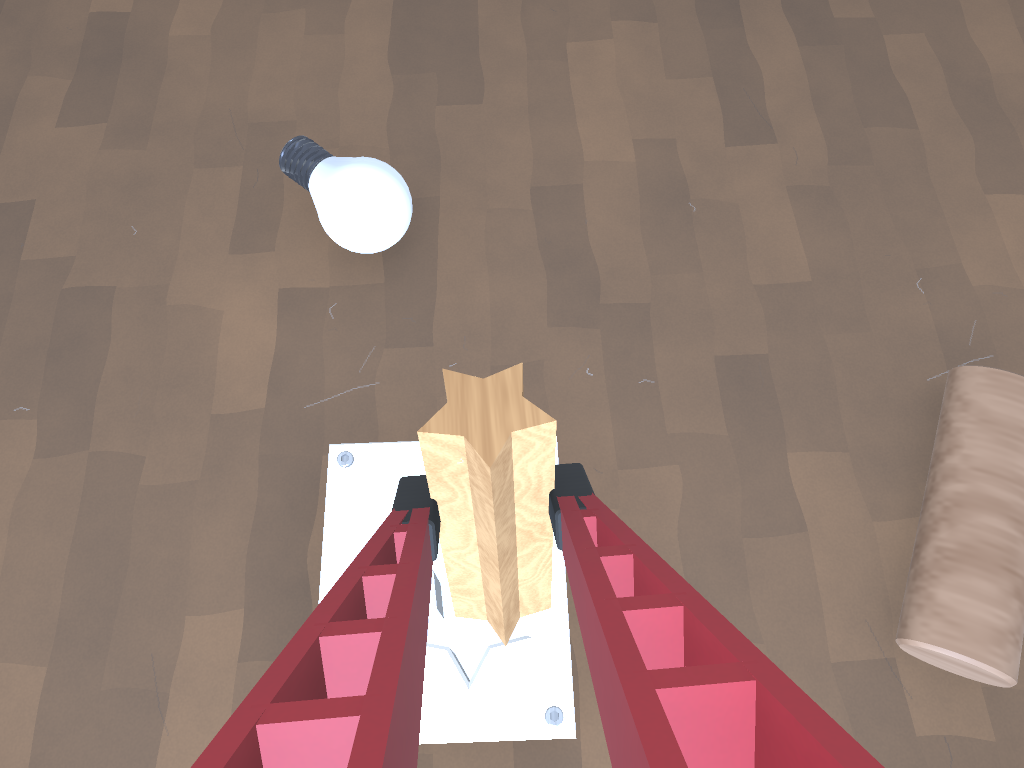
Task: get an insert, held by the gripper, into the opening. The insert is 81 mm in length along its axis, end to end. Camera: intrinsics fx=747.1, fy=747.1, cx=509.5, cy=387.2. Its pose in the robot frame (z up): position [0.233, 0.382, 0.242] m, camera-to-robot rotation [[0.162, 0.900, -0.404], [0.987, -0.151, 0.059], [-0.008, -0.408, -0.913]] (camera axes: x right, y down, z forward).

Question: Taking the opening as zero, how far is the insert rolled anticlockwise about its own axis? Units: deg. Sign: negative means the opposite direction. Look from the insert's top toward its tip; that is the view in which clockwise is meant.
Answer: 3
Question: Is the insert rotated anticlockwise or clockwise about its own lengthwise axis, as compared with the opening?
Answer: anticlockwise
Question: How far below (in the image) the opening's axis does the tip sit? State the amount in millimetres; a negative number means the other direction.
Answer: -4.0
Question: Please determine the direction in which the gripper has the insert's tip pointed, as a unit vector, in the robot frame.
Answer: [0.28, -0.02, -0.96]
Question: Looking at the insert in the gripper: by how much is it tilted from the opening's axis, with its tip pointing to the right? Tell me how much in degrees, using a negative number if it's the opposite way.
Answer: 1
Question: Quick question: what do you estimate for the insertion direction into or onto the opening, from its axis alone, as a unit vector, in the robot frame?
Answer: [0.00, 0.00, -1.00]
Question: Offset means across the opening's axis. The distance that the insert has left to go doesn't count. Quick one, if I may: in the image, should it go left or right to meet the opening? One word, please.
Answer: left
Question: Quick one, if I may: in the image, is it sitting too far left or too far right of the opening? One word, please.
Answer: right
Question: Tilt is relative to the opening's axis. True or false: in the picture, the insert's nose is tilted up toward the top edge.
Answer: False
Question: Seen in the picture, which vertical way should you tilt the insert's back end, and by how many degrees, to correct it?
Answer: Down, 16°
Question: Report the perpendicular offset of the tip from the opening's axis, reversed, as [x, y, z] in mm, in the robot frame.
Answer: [2.4, -10.1, 0.0]
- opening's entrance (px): (468, 617)
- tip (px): (502, 597)
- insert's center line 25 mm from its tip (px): (498, 553)
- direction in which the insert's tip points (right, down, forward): [0.03, 0.65, 0.76]
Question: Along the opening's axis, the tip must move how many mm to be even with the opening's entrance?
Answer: Hard to tell from nearly end-on: about 0 to 20 mm. A side view would settle it.
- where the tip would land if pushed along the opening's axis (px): (502, 602)
